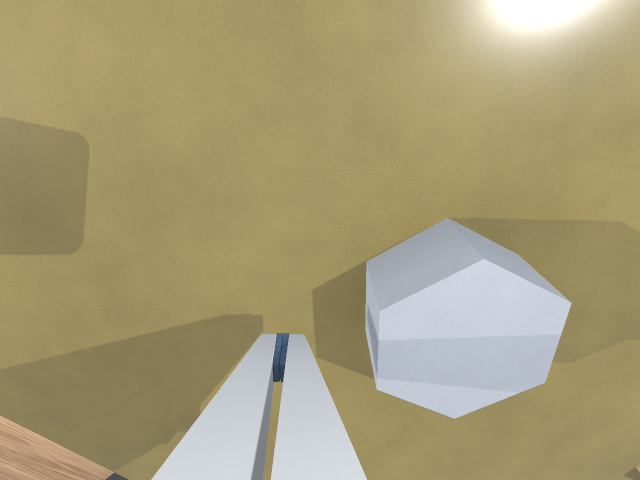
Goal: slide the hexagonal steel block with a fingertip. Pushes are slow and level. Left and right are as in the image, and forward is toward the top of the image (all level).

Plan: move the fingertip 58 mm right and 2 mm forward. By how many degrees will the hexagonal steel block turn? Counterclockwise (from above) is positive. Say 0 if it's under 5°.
0
